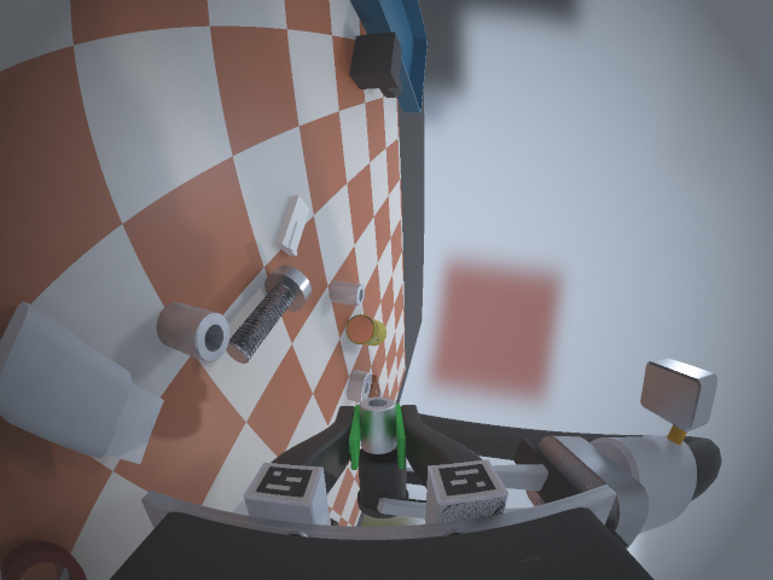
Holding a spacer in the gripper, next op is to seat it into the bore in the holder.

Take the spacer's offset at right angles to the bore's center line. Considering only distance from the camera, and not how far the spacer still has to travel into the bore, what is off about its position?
It is too far from the camera
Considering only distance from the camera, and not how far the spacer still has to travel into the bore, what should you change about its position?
Move it closer to the camera
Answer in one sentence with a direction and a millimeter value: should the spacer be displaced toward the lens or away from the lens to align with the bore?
It should be displaced 2 mm toward the lens.
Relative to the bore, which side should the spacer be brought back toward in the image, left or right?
Right
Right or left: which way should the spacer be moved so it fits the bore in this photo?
right
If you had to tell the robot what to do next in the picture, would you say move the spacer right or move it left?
I'd say move it right.
